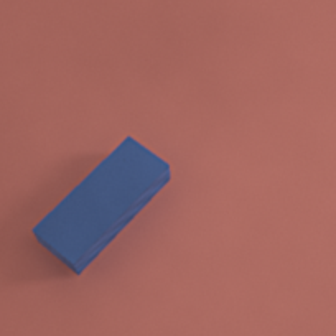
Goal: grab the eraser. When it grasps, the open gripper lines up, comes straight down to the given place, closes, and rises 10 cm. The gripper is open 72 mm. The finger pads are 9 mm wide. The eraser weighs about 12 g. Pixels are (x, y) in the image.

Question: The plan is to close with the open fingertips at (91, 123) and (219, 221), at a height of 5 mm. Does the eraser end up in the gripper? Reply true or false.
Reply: true
